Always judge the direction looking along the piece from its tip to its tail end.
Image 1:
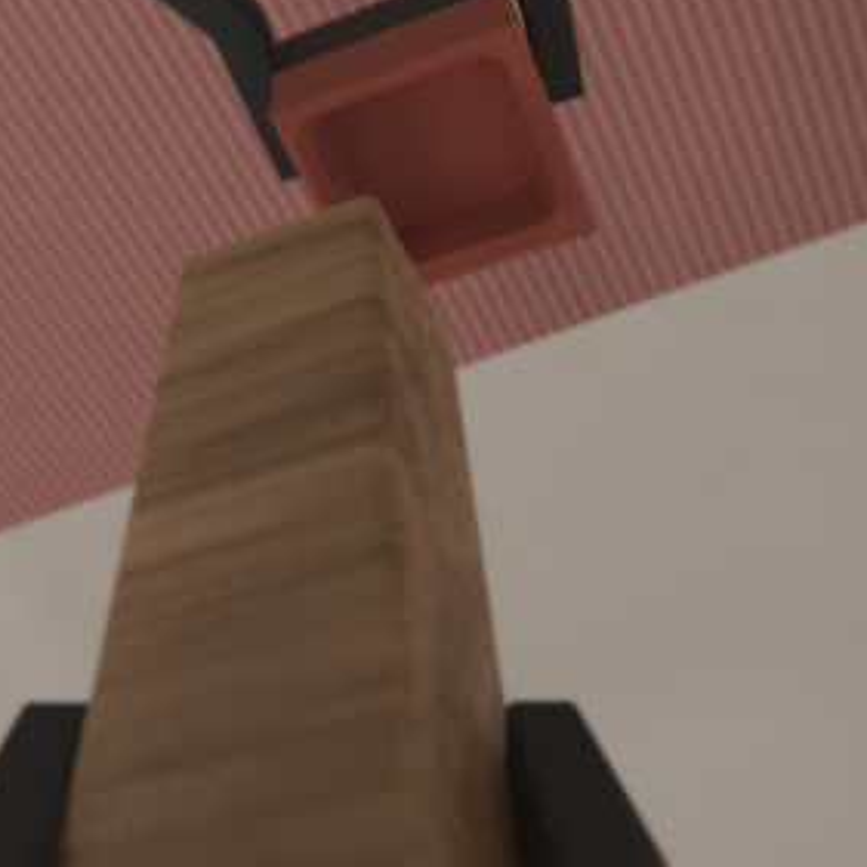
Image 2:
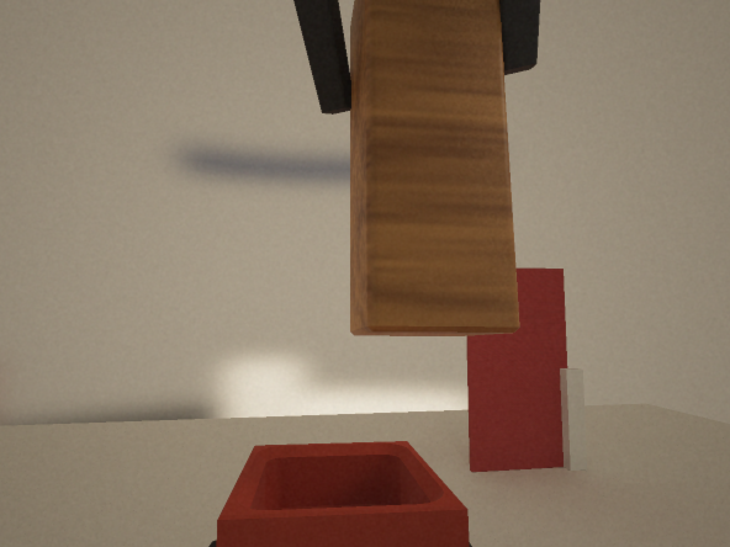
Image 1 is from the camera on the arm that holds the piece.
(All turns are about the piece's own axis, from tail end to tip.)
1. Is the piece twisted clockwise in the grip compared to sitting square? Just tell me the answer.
Yes
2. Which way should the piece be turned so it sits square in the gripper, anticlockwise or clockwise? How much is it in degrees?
Anticlockwise, 25°
